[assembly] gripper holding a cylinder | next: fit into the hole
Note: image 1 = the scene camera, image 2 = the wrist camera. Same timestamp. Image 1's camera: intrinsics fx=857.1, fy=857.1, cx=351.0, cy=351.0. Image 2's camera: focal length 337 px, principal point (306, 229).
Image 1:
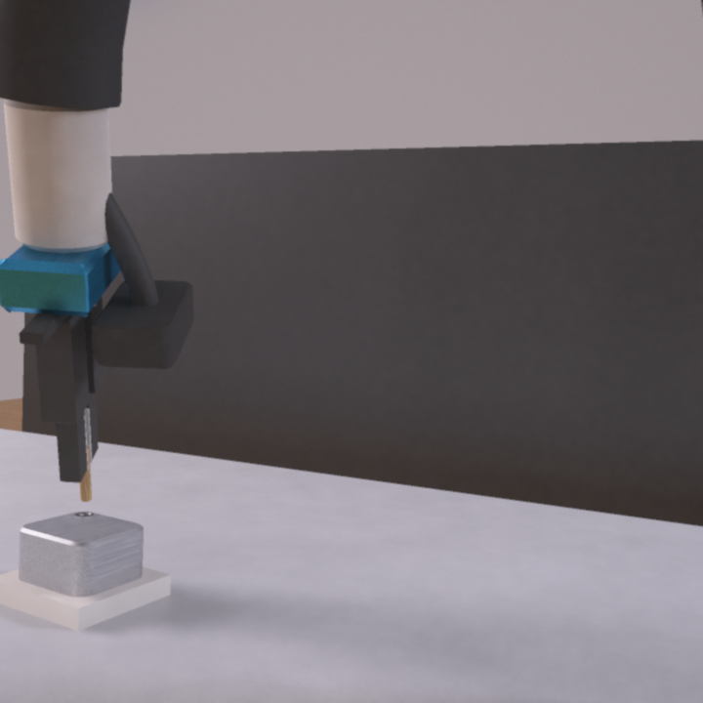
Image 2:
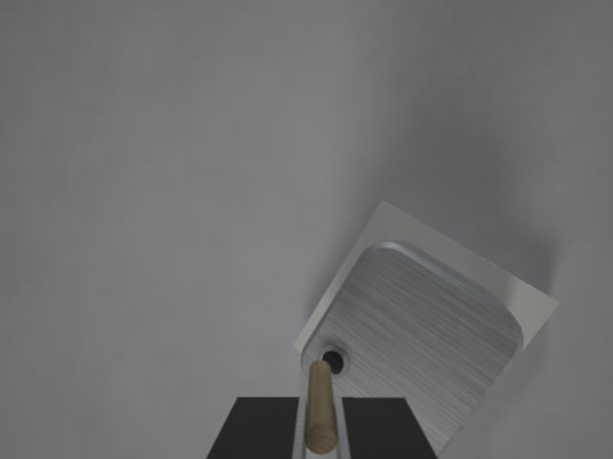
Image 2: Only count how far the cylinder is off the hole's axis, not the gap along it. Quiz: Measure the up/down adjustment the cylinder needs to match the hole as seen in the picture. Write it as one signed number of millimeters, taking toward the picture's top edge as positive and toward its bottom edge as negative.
-0.7 mm
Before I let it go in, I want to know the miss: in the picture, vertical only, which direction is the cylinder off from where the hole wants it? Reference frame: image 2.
Up
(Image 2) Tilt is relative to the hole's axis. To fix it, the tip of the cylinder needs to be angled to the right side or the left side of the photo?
It needs to be angled to the right side.
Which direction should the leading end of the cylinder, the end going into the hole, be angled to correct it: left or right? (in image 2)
right
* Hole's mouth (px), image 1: (84, 514)
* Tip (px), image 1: (86, 499)
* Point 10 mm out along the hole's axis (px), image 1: (84, 497)
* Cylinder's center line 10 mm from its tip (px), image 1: (85, 484)
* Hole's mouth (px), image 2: (332, 362)
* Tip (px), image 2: (320, 370)
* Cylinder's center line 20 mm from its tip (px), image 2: (320, 403)
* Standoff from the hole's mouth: 8.8 mm
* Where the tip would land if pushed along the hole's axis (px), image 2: (329, 359)
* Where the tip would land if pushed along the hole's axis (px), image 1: (85, 514)
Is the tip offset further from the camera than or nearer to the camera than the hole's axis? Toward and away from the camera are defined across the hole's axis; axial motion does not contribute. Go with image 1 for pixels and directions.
Further
